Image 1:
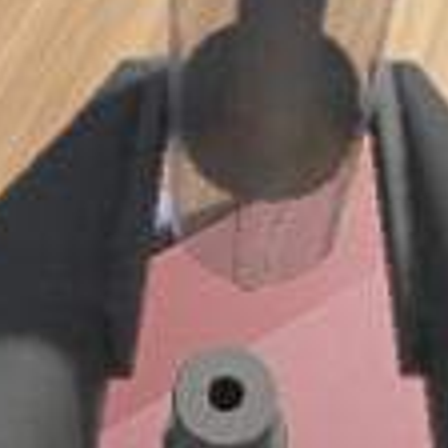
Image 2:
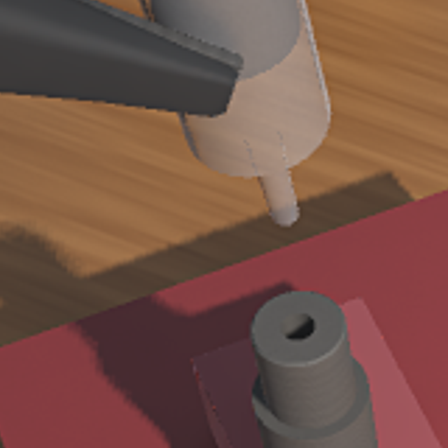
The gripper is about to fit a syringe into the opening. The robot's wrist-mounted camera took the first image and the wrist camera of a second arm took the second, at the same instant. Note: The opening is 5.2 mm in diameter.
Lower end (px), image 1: (249, 278)
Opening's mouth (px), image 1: (226, 393)
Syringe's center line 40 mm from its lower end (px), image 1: (271, 90)
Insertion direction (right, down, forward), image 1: [-0.07, 0.66, 0.75]
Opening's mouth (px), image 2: (298, 326)
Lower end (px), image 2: (285, 215)
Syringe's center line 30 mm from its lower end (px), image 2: (238, 55)
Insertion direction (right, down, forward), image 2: [0.00, 0.53, 0.85]
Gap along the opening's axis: 28.1 mm
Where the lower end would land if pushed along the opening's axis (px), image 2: (309, 341)
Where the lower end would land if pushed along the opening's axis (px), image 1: (244, 377)
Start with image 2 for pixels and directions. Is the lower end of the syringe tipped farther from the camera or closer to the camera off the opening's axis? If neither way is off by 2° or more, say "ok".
ok
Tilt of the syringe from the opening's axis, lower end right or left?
Right
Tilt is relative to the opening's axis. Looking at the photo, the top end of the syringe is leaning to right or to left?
left
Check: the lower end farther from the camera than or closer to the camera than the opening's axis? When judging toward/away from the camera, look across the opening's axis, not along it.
Closer
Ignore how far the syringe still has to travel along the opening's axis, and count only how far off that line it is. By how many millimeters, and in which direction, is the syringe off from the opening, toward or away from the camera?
3.1 mm toward the camera
